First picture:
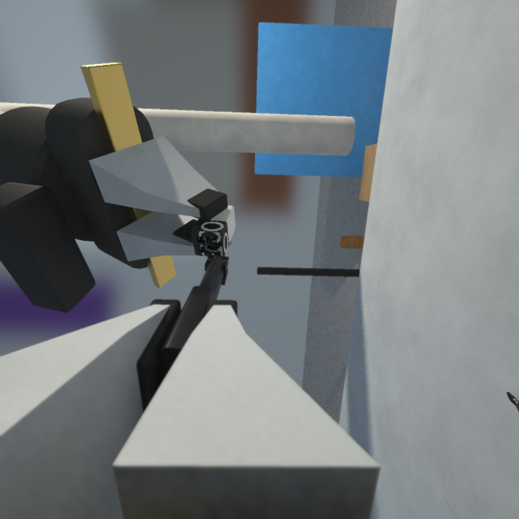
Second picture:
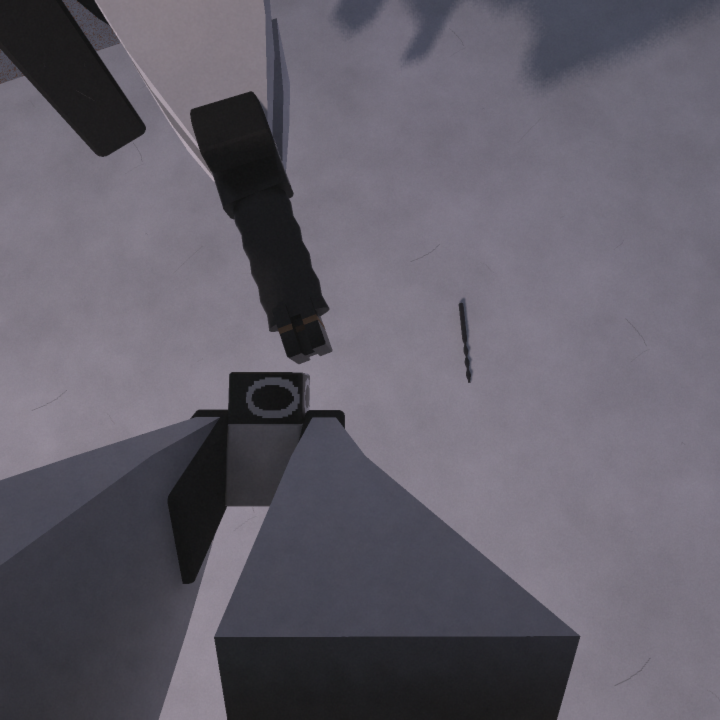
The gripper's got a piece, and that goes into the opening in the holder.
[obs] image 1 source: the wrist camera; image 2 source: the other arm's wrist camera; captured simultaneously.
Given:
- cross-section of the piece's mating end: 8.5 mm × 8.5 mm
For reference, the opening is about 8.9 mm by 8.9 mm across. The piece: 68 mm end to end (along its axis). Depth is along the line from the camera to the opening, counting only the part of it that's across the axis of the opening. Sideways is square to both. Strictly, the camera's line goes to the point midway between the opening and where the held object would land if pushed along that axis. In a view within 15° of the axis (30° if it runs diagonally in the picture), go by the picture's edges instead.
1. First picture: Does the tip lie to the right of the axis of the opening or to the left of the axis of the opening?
Right
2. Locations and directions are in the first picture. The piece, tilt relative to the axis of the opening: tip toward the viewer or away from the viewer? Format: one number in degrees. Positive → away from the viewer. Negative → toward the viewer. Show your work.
If it were straight, the piece would be seen about 44° from end-on
It's seen about 22° from end-on
Its tail end leans 44 - 22 = 22° toward the viewer, so its tip points away from the viewer
Answer: 22
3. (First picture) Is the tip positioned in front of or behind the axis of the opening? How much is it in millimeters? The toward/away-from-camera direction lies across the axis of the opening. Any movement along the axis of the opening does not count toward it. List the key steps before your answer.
The first picture: tip at (218, 264), opening at (207, 245)
The second picture: tip at (311, 354), opening at (272, 373)
Let g be the gap along the axis, d the offset away from the first picture's camera, and s the offset to the right in the first picture
s ≈ 7.7 mm
In the first picture it looks 5.6 mm out along the axis: 0.66 g + 0.75 d - 0.04 s = 5.6
In the second picture it looks 4.0 mm out along the axis: 1.0 g + 0.02 d - 0.02 s = 4.0
Solving: g = 4.1 mm, d = 4.3 mm
Answer: 4.3 mm behind
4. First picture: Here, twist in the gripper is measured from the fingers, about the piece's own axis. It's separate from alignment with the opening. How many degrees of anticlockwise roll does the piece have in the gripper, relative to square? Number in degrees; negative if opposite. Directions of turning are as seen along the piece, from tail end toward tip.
-6
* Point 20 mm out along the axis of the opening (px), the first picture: (192, 276)
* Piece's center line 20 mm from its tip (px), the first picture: (211, 283)
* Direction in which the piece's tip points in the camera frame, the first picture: [-0.01, -0.31, 0.95]
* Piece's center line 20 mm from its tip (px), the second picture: (283, 273)
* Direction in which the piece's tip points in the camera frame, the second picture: [0.34, 0.91, -0.22]
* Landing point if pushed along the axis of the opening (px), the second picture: (311, 373)
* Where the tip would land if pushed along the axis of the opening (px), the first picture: (221, 258)
